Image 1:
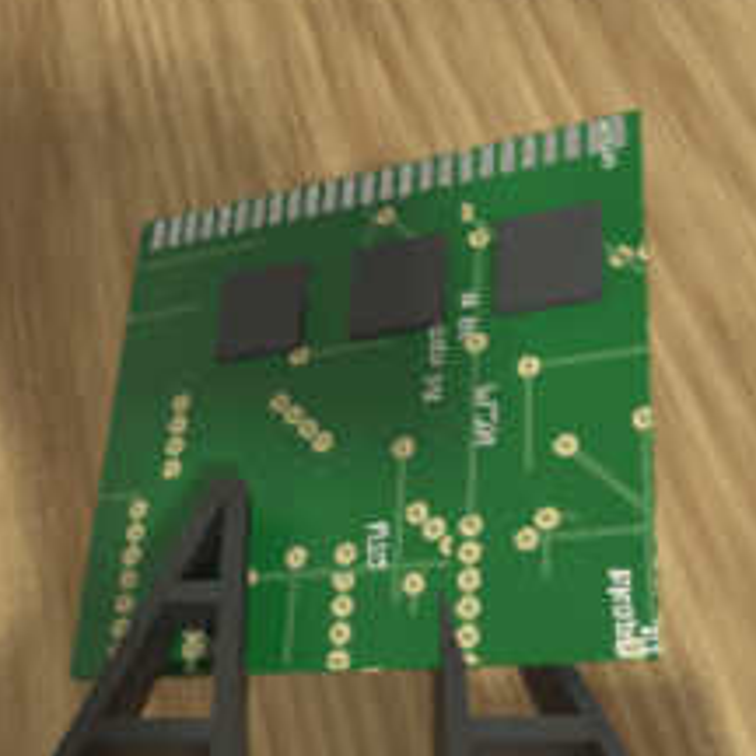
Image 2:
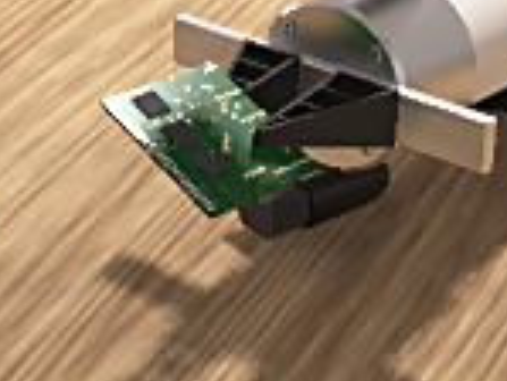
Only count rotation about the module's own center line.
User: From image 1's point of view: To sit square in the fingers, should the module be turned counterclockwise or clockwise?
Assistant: Clockwise
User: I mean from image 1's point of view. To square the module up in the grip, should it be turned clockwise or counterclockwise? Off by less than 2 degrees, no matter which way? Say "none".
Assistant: Clockwise
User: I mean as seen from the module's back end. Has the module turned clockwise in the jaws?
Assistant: No
